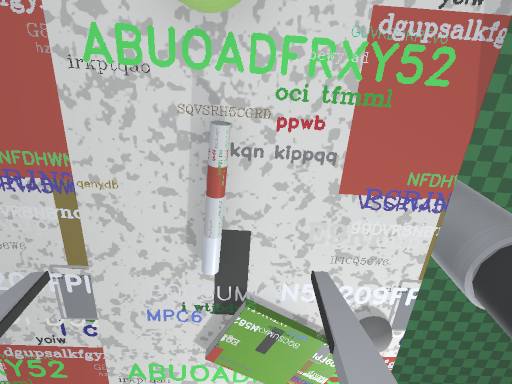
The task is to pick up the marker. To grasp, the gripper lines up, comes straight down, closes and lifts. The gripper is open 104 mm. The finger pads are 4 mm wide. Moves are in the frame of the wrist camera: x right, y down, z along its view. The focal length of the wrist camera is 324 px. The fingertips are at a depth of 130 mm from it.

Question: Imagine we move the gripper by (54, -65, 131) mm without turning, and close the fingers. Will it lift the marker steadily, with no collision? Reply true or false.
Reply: false

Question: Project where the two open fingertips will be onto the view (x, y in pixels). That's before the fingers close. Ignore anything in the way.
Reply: (220, 151) and (349, 152)

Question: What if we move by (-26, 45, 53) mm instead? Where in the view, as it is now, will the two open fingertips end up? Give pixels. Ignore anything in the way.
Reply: (63, 330) and (249, 329)

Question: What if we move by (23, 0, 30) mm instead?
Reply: (135, 259) and (347, 259)

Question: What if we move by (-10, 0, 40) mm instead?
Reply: (80, 255) and (279, 255)

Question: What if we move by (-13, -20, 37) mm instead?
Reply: (70, 217) and (273, 218)

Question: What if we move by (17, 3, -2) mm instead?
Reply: (89, 283) and (353, 283)

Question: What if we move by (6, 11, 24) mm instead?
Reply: (94, 285) and (314, 284)
